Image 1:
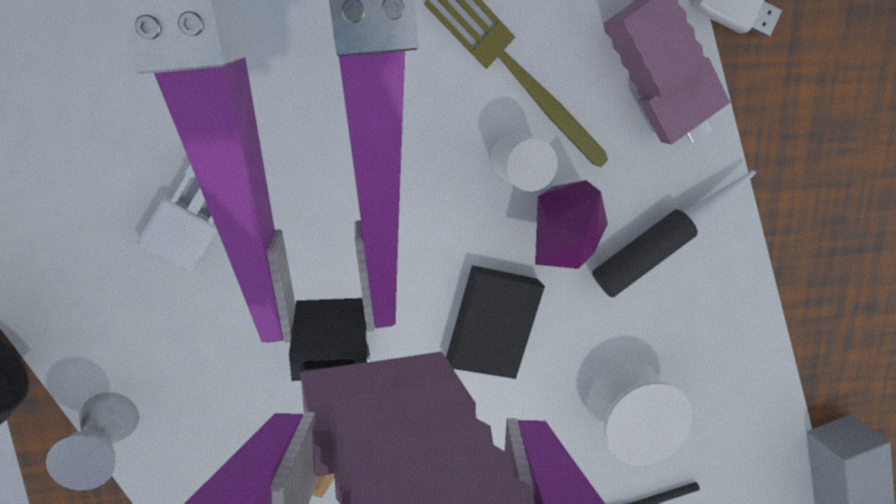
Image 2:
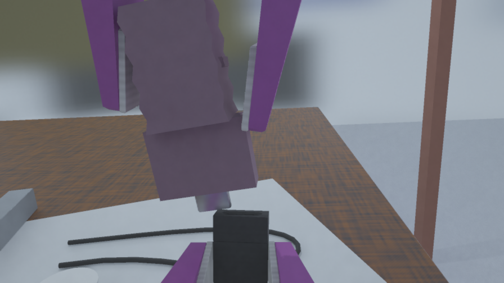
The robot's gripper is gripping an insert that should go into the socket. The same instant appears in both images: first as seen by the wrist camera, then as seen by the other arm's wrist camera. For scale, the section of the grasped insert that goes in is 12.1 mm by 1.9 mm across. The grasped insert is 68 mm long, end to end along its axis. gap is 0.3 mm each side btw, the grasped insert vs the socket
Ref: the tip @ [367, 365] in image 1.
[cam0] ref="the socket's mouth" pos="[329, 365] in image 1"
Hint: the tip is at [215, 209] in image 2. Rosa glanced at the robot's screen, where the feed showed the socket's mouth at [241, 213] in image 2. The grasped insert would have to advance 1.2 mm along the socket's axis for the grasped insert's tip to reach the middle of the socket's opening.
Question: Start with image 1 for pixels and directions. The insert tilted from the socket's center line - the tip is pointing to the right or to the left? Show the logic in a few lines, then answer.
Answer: Tip at [367, 365]
30 mm back along its center line: [396, 435]
If it were straight, that would be at [371, 459]
The difference has a component of 24.7 px to the right
At about 5.03 px/mm, that's 24.7 / 5.03 = 4.9 mm
Its tail end leans asin(4.9 / 30) = 9° that way, so its tip points to the left
=> left
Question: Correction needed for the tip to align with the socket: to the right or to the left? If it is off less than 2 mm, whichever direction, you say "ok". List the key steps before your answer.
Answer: Tip at [367, 365], socket at [329, 365]
Gap along the axis ≈ 1.2 mm
Pushed straight in, it lands at [367, 362]
Its miss has a component of 38.6 px to the right
Scale that way ≈ 4.17 px/mm
Offset = 38.6 / 4.17 = 9.3 mm
=> left
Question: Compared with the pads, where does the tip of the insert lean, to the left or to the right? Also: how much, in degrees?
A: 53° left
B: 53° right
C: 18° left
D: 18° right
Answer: C
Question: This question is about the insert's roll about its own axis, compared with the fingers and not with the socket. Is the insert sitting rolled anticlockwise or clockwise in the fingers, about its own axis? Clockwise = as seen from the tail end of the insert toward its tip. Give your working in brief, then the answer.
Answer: Across its tip, its midline runs from [344, 369] to [390, 362]
Square in the fingers, that would run from [344, 368] to [390, 362]
So it's rolled about 2° anticlockwise
=> anticlockwise
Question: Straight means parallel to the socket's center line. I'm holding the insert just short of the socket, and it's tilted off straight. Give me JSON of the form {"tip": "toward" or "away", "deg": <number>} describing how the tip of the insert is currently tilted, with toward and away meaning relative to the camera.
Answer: {"tip": "away", "deg": 10}
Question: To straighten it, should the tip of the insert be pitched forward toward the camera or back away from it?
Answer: The tip should be pitched forward toward the camera.
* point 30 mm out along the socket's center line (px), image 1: [324, 460]
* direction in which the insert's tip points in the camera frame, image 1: [-0.31, -0.30, 0.90]
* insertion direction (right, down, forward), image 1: [-0.14, -0.47, 0.87]
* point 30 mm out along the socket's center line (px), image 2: [242, 126]
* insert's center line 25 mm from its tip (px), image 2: [199, 140]
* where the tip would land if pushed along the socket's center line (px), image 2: [215, 212]
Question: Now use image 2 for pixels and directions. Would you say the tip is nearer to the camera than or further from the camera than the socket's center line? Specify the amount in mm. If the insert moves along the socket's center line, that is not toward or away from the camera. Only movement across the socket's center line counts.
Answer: 1.1 mm further
